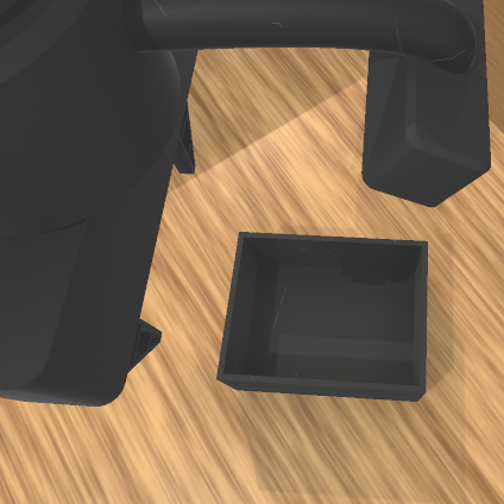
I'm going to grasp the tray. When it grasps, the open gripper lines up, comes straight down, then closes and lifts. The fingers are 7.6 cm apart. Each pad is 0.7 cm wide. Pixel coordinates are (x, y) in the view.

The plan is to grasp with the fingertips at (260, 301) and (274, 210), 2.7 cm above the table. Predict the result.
It's held firmly, and lifts cleanly.
